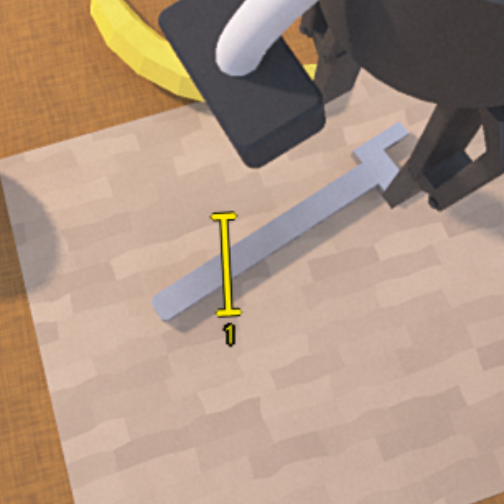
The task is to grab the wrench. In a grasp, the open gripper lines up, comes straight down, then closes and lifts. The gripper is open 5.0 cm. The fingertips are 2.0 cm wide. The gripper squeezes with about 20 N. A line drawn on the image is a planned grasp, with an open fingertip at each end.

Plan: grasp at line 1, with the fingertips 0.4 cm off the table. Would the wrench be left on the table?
No.
